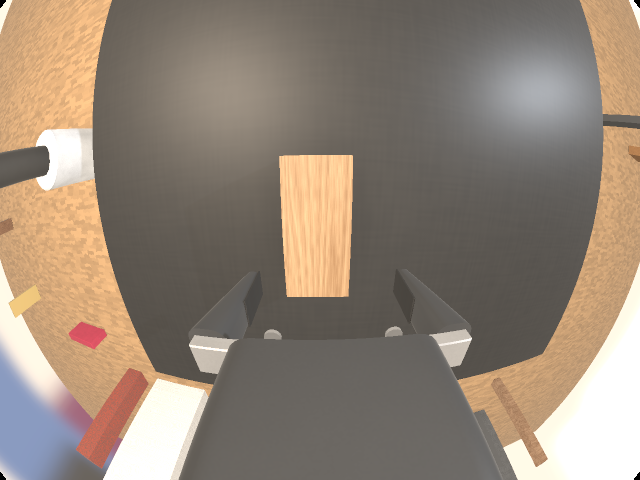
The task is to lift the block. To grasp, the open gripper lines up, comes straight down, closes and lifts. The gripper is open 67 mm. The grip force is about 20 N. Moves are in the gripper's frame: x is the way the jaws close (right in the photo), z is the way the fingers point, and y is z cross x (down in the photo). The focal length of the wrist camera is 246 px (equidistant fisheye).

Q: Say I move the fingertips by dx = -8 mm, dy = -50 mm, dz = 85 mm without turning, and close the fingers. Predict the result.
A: It's held firmly, and lifts cleanly.

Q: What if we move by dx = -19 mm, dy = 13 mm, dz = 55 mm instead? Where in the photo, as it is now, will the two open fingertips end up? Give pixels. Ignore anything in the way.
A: (254, 262) and (346, 261)

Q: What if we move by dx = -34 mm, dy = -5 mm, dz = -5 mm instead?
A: (195, 276) and (327, 278)
